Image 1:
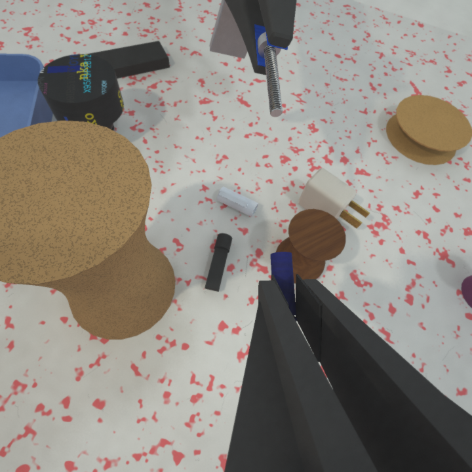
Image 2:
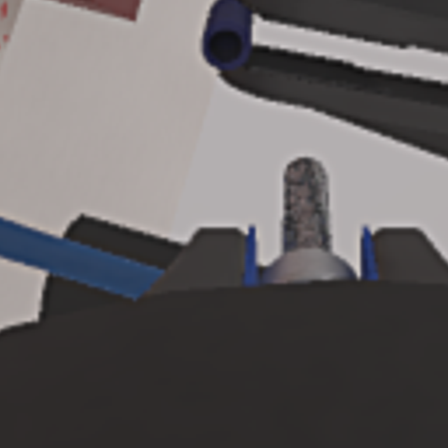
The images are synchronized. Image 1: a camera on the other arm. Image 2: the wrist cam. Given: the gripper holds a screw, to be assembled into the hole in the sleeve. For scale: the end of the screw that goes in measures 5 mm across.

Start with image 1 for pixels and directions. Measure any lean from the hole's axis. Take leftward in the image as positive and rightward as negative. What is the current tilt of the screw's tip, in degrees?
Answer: -2°
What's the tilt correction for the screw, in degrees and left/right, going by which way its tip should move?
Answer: 2° left
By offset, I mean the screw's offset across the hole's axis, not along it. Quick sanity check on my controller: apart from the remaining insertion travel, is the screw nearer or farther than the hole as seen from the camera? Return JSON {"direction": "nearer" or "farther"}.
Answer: {"direction": "nearer"}
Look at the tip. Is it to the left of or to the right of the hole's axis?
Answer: Right
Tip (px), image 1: [276, 113]
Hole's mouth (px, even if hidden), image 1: [280, 254]
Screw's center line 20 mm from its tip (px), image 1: [271, 71]
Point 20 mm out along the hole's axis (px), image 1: [277, 204]
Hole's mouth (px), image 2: [225, 45]
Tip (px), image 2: [305, 175]
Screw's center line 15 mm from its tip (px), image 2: [306, 226]
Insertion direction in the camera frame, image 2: [-0.02, -0.21, 0.98]
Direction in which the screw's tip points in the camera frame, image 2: [0.00, -0.23, 0.97]
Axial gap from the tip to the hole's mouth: 53.5 mm
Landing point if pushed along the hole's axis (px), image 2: [294, 66]
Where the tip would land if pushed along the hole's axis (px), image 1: [286, 247]
